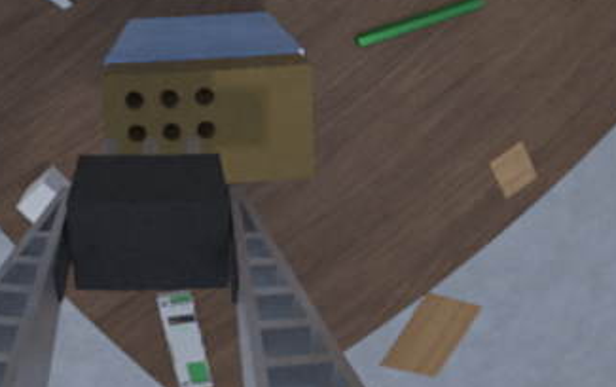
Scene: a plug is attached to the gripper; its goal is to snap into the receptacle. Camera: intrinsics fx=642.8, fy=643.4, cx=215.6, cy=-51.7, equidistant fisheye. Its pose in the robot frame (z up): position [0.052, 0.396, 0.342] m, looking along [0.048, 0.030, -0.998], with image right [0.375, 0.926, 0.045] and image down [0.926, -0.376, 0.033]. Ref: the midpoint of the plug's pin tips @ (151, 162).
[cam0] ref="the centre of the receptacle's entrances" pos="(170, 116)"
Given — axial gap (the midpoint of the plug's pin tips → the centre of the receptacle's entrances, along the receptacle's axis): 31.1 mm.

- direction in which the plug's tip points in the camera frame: [-0.08, -0.13, 0.99]
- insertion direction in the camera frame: [-0.05, -0.03, 1.00]
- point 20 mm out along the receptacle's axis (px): (169, 134)
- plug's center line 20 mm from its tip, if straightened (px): (148, 188)
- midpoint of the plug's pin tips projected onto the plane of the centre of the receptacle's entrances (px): (156, 130)

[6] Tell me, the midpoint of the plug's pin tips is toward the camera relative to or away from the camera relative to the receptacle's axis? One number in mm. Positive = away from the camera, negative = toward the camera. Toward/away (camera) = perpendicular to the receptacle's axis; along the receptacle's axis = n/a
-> 6

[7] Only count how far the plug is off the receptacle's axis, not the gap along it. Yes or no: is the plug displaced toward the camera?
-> No

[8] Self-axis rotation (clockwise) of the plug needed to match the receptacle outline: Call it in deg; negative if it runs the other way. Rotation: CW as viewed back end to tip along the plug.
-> -2

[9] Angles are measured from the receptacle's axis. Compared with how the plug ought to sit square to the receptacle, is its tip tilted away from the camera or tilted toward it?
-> Toward it

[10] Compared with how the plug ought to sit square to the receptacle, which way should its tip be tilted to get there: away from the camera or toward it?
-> Away from the camera

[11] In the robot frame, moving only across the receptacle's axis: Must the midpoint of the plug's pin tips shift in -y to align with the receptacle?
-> no

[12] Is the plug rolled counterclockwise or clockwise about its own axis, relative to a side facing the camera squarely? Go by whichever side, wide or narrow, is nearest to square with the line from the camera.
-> counterclockwise

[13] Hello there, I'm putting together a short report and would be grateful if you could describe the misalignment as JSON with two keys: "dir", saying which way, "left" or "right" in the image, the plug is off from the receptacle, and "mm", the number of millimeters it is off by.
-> {"dir": "left", "mm": 4}

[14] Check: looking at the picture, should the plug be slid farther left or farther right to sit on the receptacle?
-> Farther right

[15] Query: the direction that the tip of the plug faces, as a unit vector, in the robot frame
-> [-0.10, 0.00, -0.99]

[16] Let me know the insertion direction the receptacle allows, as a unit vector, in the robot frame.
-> [0.00, 0.00, -1.00]
